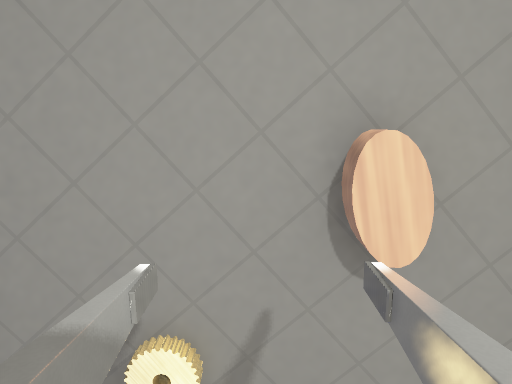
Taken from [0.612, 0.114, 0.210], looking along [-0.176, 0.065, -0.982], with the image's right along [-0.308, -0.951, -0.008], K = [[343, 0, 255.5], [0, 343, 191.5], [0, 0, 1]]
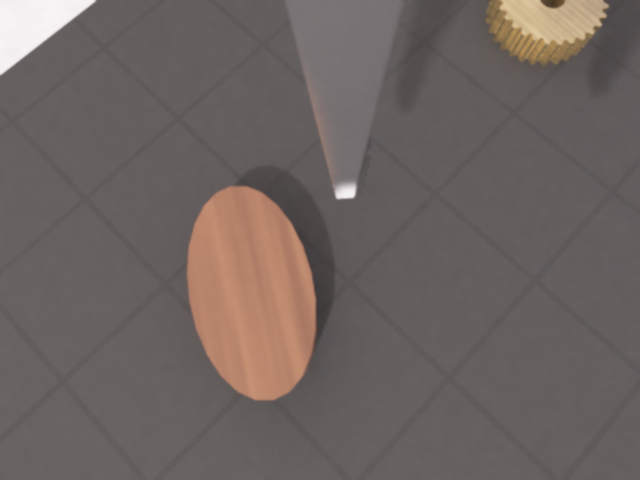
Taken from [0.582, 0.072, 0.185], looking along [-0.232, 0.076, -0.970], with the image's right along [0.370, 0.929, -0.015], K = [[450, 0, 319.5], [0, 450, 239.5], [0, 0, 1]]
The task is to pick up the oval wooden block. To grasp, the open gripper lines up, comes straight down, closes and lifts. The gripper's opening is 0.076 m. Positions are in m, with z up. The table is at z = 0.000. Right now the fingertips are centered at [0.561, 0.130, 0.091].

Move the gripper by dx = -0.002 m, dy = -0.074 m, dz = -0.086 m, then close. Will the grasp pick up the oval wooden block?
Yes.

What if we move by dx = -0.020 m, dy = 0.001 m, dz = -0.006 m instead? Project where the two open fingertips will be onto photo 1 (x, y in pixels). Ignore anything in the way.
[177, 316] and [369, 315]

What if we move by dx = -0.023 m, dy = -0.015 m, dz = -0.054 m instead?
[228, 262] and [370, 261]

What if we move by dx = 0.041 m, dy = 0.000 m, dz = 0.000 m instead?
[114, 170] and [333, 168]

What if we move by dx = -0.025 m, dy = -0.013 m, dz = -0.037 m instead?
[222, 281] and [378, 280]

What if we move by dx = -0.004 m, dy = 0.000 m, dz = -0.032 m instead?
[180, 255] and [345, 253]

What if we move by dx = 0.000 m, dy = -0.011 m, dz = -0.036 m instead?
[201, 236] and [363, 235]

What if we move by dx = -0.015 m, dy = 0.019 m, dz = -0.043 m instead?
[158, 276] and [309, 274]
